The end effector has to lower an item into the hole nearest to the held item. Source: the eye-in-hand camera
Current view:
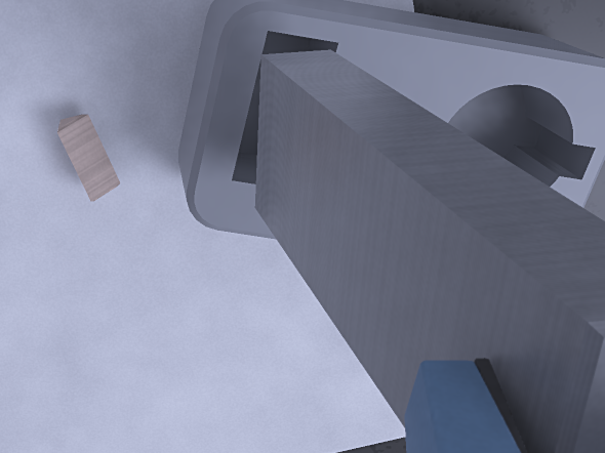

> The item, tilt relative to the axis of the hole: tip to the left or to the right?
left

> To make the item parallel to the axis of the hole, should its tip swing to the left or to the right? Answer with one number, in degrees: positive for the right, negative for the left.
7

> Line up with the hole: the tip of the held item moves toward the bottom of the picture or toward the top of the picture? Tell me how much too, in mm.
down, 0.2 mm

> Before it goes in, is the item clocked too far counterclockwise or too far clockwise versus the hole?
counterclockwise

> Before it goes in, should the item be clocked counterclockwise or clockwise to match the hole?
clockwise

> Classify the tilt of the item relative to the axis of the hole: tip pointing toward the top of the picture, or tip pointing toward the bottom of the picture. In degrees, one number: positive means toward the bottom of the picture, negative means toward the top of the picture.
-1

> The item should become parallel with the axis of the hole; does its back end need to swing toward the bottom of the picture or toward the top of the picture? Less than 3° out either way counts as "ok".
ok
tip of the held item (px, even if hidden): (289, 130)
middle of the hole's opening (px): (283, 114)
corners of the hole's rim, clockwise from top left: (267, 30), (338, 42), (297, 190), (231, 180)
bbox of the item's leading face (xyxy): [258, 53, 323, 201]
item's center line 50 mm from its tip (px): (376, 217)
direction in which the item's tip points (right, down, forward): [-0.12, -0.40, 0.91]
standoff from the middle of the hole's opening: 14.5 mm
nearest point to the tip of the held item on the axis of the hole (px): (294, 130)
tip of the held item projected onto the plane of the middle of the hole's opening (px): (278, 113)
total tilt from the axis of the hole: 7°
